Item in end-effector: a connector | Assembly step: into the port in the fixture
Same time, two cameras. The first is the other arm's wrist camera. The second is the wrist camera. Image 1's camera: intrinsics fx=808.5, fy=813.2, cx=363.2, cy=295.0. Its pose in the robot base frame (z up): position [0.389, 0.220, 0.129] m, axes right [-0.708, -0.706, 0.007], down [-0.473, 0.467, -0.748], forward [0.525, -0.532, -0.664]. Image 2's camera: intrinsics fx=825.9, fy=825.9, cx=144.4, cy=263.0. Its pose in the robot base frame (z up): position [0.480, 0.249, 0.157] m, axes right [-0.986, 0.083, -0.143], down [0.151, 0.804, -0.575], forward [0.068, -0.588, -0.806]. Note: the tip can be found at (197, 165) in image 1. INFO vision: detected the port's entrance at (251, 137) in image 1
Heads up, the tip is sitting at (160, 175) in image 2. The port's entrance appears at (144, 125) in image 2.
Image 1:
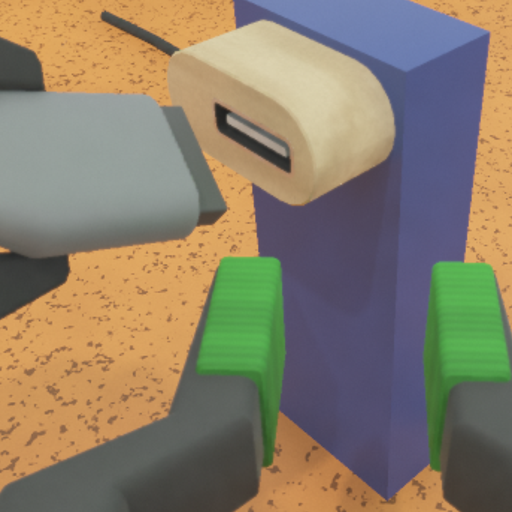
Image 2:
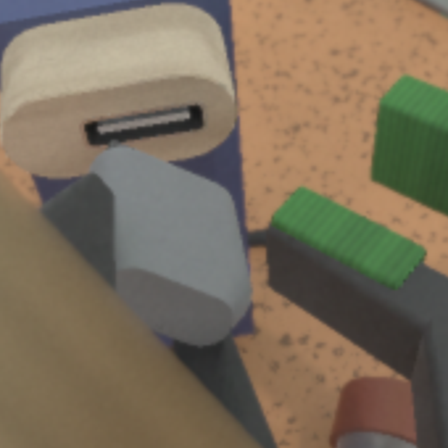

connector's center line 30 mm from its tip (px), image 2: (166, 282)
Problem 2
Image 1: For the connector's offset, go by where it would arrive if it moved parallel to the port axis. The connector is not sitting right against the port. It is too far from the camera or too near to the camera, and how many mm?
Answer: Too near to the camera, by 2 mm.
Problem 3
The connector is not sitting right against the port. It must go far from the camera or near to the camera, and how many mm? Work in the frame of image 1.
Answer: Far from the camera, by 2 mm.
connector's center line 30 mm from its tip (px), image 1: (10, 174)
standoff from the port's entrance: 12 mm
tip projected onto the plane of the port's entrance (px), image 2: (153, 121)
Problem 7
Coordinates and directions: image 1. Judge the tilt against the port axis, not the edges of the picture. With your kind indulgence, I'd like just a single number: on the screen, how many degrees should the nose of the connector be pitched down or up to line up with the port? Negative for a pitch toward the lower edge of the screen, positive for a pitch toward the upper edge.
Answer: +17°
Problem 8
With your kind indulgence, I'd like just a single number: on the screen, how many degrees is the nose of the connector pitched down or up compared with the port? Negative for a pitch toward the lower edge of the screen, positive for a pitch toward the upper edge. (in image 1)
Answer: -17°
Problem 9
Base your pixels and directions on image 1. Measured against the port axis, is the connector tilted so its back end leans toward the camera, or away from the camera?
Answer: toward
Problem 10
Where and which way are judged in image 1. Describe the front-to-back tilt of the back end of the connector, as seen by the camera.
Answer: Leaning toward the camera
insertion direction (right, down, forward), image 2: [-0.08, -0.80, 0.59]
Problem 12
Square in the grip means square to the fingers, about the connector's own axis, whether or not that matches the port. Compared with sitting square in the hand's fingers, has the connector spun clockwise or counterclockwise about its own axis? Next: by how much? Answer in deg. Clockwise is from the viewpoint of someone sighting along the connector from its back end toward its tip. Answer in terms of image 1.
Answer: counterclockwise, 28 degrees
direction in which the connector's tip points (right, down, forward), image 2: [-0.01, -0.54, 0.84]
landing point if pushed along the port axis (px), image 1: (257, 136)
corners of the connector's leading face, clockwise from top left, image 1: (181, 103), (229, 209), (213, 226), (166, 123)
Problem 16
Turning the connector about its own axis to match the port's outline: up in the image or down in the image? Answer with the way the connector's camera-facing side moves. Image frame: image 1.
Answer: up
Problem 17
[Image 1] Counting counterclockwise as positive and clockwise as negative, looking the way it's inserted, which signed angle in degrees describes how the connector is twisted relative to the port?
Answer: -35°
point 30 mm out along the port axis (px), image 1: (93, 211)
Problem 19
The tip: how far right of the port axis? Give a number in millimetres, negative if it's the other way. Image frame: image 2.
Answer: 2
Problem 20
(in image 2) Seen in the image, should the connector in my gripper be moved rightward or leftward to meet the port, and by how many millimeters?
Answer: Leftward, 2 mm
